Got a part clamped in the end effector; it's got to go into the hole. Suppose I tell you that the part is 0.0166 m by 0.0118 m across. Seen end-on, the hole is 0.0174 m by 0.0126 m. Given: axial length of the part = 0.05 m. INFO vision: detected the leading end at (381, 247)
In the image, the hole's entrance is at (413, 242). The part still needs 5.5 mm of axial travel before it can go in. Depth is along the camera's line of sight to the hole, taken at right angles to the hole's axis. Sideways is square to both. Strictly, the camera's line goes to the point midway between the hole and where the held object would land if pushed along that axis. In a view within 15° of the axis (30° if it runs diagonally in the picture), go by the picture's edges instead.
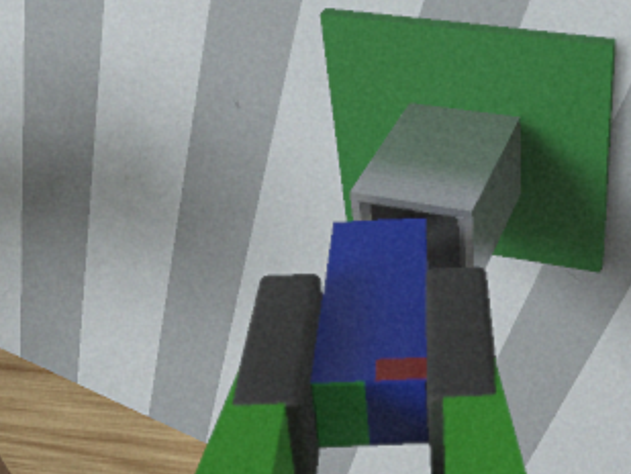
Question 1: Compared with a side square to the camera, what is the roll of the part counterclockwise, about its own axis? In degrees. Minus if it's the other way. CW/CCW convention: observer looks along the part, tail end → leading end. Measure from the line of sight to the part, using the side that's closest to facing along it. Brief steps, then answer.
Across its leading end, its midline runs from (336, 249) to (426, 245)
Square to the camera, that would run from (335, 244) to (426, 250)
So it's rolled about 6° counterclockwise
Answer: 6
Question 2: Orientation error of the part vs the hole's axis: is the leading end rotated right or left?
left
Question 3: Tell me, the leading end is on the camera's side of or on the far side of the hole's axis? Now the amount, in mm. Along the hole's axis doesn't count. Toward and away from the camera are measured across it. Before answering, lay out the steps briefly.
Leading end at (381, 247), hole at (413, 242)
Gap along the axis ≈ 5.5 mm
Pushed straight in, it lands at (391, 229)
Its miss has a component of 0.2 px towards the camera
Scale that way ≈ 3.92 px/mm
Offset = 0.2 / 3.92 = 0.1 mm
Answer: camera's side, 0.1 mm
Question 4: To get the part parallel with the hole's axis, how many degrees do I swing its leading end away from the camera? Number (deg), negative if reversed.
-17
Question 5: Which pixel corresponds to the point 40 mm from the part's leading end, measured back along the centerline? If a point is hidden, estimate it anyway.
(373, 376)
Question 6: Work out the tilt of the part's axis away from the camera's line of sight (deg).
29°
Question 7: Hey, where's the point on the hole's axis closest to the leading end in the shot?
(403, 260)
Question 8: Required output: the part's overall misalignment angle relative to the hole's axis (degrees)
22°
